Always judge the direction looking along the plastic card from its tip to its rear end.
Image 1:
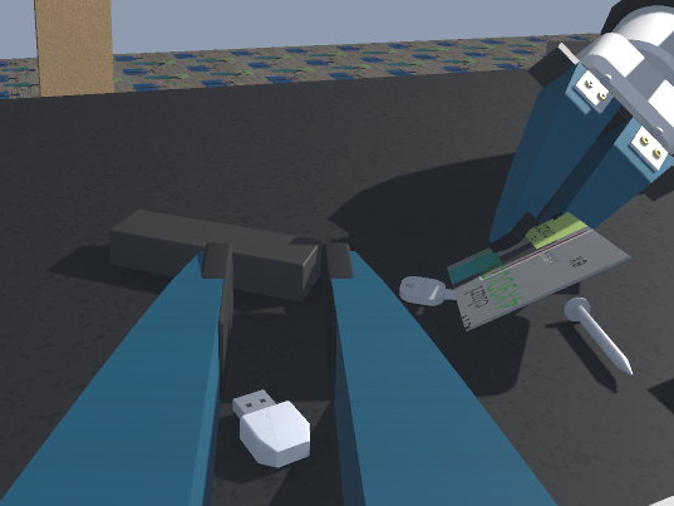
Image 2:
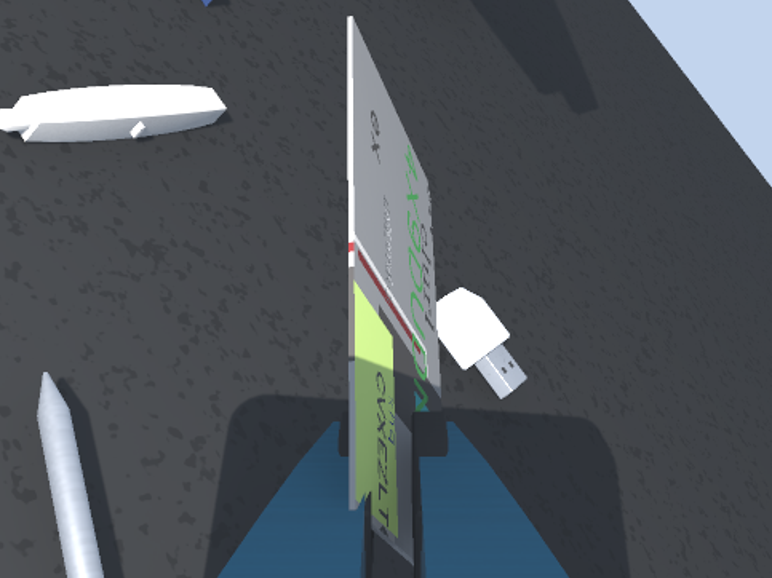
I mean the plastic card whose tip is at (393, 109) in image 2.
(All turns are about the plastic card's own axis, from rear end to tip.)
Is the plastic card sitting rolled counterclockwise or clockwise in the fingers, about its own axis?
clockwise
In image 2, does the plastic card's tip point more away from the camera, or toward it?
away
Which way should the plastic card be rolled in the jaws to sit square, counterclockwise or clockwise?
counterclockwise
